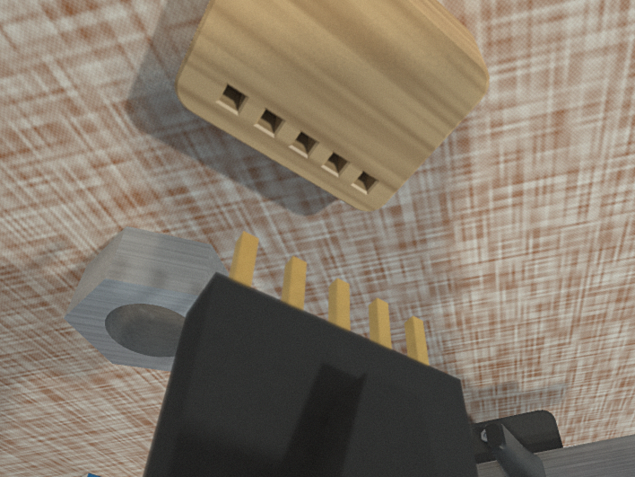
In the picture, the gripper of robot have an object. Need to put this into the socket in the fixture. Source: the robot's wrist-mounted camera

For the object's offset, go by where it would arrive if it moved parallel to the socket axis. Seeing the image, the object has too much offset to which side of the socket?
The right

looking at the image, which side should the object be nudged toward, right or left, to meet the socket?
left
